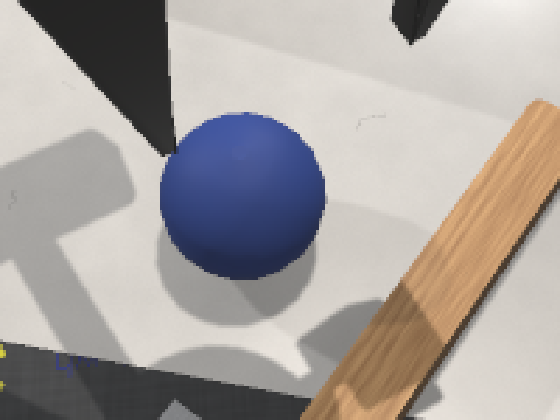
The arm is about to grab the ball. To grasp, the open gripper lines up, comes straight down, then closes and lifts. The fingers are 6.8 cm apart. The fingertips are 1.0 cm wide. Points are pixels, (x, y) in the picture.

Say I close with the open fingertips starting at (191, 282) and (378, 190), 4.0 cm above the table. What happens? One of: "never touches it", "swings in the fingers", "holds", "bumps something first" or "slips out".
slips out
